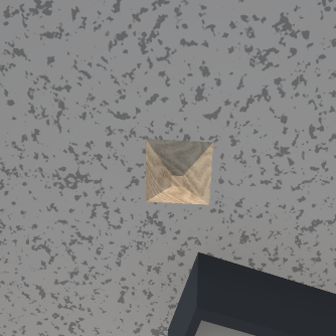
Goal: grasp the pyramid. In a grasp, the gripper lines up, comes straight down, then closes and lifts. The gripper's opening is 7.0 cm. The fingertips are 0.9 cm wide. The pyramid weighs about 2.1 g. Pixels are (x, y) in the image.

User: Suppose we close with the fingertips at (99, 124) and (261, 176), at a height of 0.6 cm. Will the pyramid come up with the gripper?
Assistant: No
